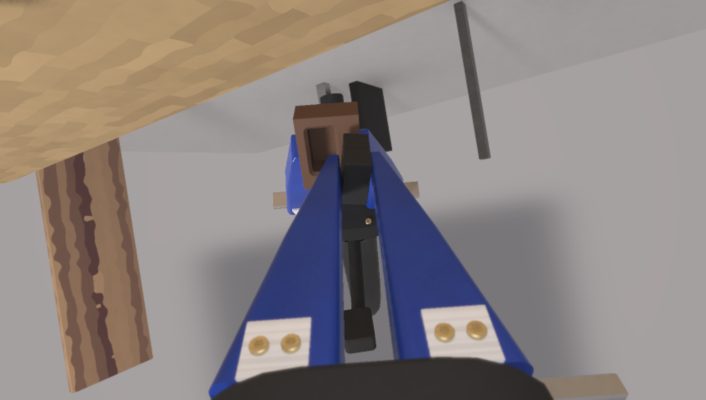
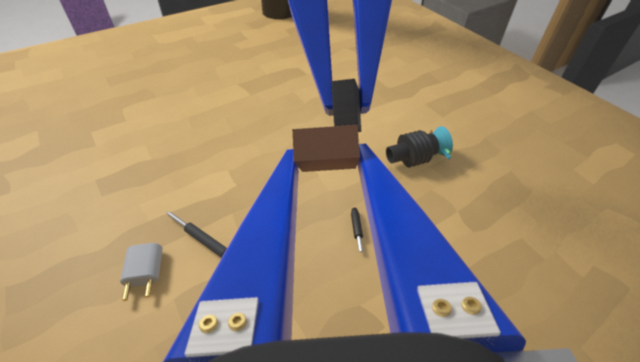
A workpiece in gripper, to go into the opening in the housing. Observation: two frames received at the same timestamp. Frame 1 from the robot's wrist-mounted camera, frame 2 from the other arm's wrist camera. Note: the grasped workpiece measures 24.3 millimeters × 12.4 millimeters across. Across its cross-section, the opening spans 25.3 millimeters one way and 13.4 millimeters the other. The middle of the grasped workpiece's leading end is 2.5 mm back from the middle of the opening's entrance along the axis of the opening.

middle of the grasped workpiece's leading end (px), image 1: (353, 153)
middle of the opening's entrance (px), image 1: (322, 151)
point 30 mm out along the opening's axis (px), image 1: (321, 185)
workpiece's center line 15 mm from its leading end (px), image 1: (355, 172)
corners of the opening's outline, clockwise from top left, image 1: (306, 130), (333, 128), (338, 171), (312, 173)
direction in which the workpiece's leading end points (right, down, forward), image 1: [-0.05, -0.67, 0.74]
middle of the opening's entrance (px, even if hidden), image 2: (320, 137)
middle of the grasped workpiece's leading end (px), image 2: (348, 130)
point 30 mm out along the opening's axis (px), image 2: (317, 84)
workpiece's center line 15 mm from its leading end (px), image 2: (346, 102)
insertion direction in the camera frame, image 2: [0.06, 0.99, -0.11]
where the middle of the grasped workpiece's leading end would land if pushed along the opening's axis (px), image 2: (348, 135)
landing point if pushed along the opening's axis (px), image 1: (353, 151)

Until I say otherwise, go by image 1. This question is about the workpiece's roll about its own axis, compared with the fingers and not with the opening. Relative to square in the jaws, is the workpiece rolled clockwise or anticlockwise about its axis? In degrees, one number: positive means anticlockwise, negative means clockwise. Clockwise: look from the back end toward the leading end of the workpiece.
-8.5

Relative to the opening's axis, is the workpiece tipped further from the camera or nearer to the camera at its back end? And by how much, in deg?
6.1° further

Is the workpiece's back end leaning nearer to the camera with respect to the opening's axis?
no

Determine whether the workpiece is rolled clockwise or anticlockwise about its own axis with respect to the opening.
clockwise

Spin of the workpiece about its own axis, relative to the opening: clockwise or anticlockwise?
clockwise

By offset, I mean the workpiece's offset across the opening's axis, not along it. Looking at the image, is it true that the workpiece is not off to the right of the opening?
No

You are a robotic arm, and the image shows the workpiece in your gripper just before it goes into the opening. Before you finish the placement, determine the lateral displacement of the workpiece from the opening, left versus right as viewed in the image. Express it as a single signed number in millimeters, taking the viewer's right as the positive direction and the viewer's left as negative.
+16 mm
